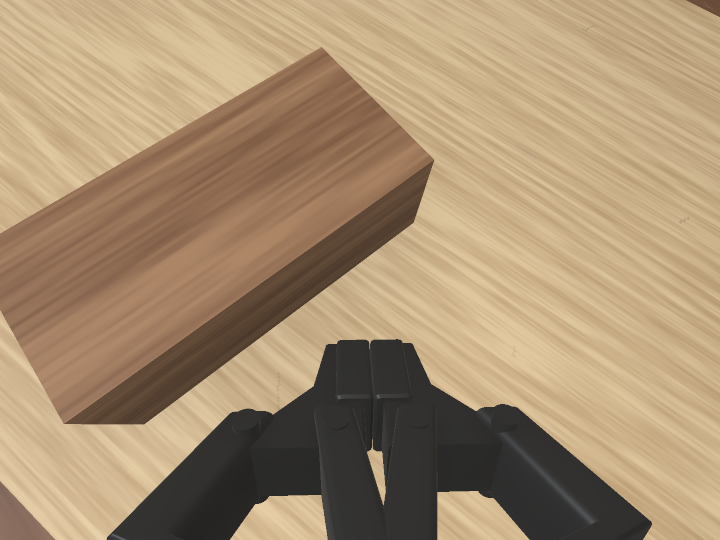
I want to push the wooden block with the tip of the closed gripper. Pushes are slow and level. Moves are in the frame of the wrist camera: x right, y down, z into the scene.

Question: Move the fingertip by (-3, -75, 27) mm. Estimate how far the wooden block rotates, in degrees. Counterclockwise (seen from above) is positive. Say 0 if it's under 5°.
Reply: 36

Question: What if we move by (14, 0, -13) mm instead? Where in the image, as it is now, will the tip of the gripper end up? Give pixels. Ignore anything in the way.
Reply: (442, 381)
